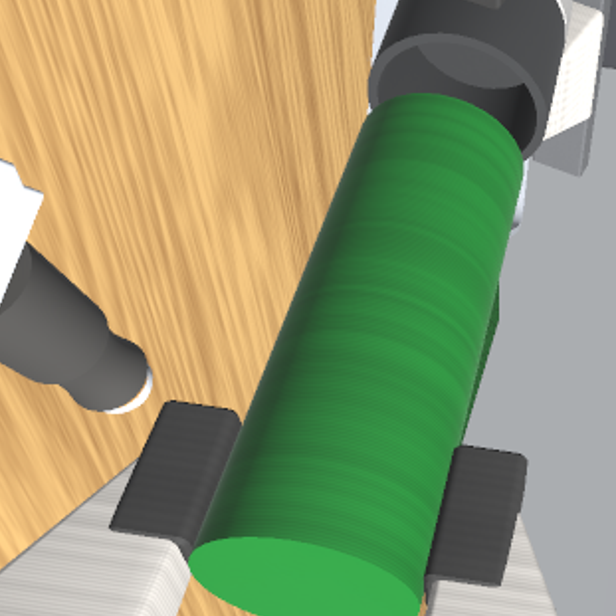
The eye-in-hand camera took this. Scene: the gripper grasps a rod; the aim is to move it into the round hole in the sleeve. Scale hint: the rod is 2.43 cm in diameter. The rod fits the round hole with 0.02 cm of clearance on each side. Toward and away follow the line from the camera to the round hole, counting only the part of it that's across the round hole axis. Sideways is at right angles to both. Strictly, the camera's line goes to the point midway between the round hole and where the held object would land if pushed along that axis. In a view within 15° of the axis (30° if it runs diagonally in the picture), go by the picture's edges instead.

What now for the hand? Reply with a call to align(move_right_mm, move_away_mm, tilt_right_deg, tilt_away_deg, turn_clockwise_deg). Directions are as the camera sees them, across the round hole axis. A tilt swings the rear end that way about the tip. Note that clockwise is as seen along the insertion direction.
align(0.0, 0.2, 0, 0, 0)
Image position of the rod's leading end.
(441, 158)
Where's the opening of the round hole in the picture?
(457, 109)
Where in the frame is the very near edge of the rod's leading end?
(460, 99)
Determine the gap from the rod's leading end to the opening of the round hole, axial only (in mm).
11.3
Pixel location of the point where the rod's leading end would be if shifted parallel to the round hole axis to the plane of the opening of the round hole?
(457, 108)
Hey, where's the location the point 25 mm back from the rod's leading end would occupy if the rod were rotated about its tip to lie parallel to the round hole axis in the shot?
(401, 289)
